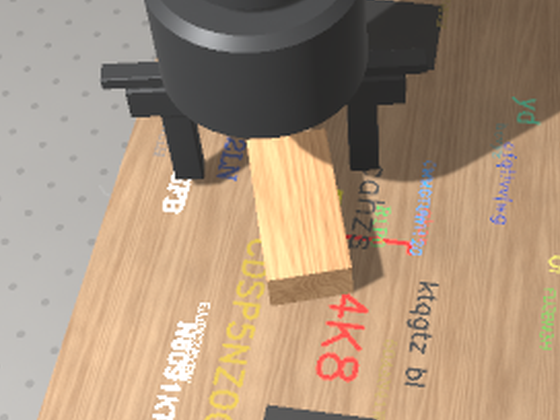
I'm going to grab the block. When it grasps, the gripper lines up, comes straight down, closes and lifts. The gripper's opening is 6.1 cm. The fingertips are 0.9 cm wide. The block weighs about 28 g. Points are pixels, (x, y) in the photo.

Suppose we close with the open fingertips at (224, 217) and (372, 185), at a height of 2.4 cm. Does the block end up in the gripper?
No.
